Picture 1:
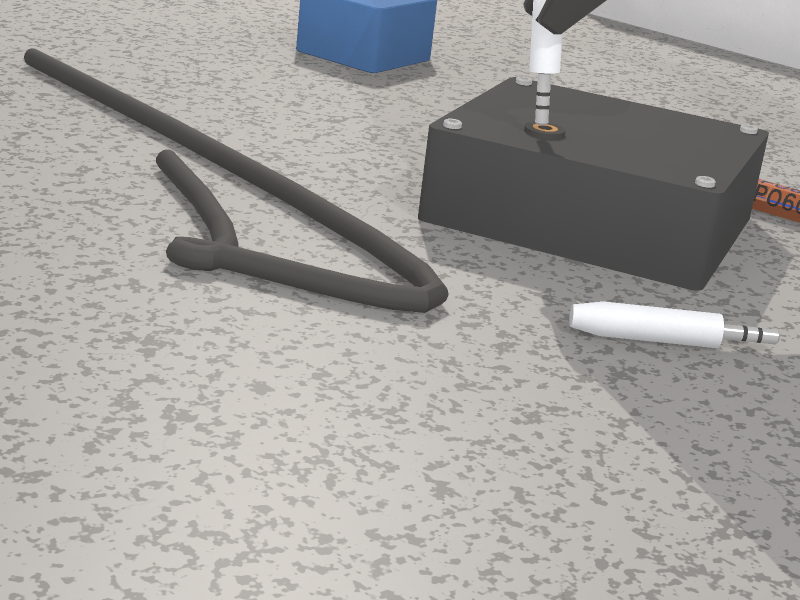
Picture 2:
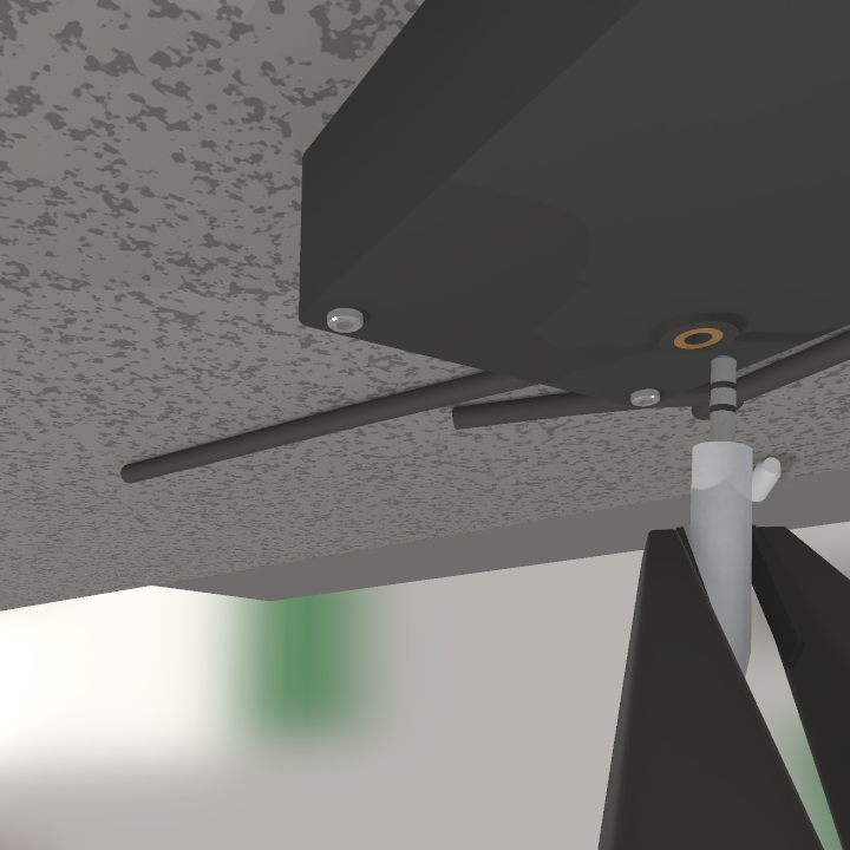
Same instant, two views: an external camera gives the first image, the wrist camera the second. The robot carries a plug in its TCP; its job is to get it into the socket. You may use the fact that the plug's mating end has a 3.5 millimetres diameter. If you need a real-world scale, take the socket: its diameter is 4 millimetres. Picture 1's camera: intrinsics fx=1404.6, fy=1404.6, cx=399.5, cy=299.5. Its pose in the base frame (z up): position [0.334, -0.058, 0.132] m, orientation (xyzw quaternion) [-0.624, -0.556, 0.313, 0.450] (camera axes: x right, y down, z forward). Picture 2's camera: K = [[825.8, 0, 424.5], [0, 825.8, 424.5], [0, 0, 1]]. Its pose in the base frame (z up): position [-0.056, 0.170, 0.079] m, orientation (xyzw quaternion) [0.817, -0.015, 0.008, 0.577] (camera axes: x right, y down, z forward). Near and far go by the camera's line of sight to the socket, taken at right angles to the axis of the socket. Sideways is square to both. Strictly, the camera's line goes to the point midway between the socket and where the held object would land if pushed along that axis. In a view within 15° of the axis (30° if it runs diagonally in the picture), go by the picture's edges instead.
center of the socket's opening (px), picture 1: (545, 127)
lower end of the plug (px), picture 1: (541, 124)
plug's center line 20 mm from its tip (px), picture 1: (546, 48)
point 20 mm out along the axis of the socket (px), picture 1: (556, 55)
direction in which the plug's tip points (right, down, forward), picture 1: [-0.03, 0.96, 0.27]
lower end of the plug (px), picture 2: (723, 358)
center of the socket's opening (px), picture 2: (698, 338)
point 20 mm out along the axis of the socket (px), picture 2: (718, 470)
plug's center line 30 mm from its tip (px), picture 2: (720, 561)
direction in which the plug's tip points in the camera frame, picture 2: [0.12, -0.95, 0.28]
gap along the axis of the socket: 2 mm
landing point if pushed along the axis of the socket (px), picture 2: (721, 345)
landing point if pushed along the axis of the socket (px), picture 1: (540, 132)
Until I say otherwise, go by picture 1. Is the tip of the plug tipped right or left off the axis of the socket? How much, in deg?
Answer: right, 5°
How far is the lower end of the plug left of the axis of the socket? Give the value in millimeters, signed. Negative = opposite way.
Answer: 1
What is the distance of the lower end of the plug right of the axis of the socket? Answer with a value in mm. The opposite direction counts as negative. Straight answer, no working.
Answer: -1
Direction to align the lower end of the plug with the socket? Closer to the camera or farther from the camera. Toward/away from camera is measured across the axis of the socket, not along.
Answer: farther
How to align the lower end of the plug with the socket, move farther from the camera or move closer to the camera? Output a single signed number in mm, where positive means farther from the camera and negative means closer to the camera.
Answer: 5
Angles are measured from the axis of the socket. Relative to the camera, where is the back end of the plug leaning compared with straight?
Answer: Away from the camera
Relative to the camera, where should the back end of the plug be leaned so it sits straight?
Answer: Toward the camera
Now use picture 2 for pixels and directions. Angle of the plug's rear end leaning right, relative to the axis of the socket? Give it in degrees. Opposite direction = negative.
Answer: -9
